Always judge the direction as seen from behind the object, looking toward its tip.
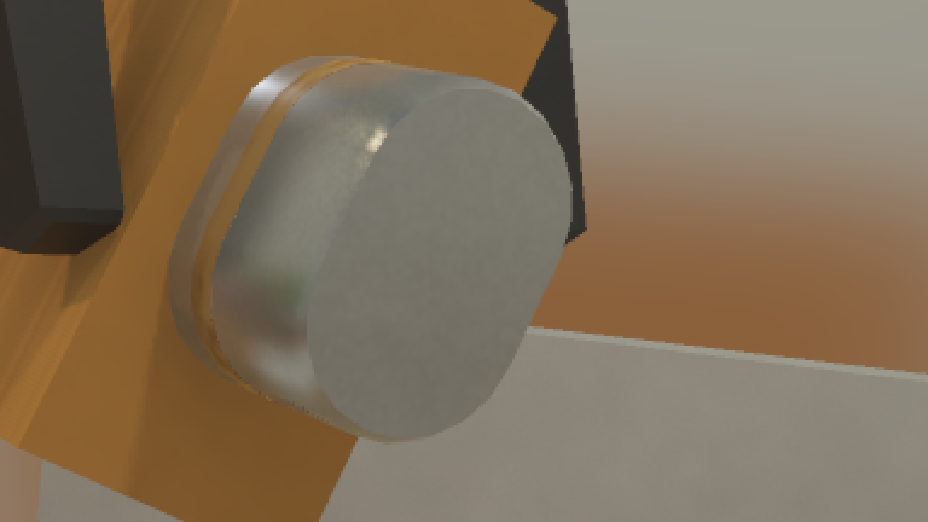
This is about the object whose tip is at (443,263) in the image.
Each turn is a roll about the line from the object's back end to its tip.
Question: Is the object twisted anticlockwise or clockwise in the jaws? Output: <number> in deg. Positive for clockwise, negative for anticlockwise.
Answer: -23
